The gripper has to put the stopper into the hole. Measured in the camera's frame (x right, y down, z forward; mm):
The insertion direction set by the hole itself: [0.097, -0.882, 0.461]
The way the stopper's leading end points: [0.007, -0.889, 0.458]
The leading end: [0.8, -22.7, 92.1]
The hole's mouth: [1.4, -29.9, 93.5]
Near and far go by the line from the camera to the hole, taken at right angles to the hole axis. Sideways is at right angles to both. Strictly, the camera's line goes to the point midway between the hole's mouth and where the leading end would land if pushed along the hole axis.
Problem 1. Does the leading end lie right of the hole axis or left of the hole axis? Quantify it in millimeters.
right, 0.2 mm
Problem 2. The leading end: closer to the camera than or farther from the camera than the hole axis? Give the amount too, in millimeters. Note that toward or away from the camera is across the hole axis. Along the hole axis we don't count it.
farther, 2.0 mm
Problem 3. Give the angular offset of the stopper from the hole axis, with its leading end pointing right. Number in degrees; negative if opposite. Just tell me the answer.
-5
